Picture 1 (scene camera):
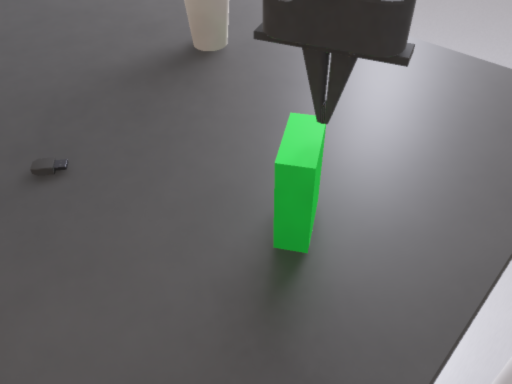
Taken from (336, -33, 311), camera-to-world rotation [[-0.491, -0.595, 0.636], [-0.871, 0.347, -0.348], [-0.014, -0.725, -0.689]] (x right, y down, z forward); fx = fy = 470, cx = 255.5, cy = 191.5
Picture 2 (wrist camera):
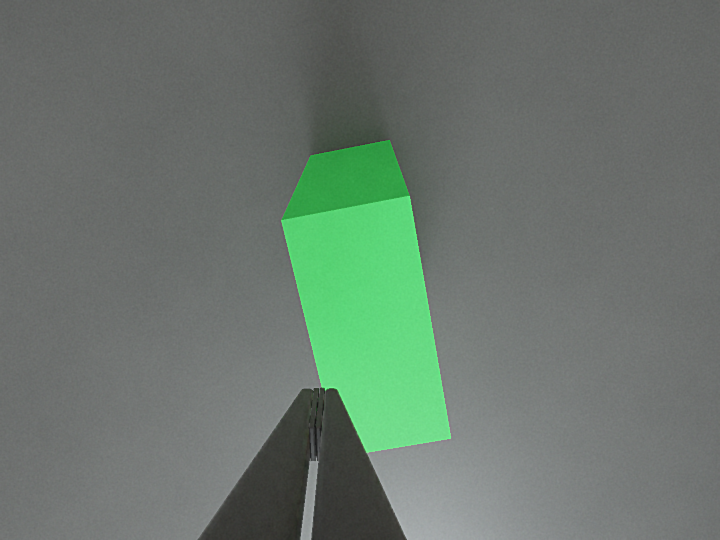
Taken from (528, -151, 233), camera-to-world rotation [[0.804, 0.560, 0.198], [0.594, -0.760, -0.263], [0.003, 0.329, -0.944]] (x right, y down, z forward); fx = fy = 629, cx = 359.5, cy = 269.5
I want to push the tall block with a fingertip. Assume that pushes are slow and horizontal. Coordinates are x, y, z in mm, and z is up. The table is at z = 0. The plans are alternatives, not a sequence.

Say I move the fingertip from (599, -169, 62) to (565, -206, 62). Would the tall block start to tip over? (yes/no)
yes

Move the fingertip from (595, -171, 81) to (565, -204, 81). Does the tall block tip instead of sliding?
Yes.
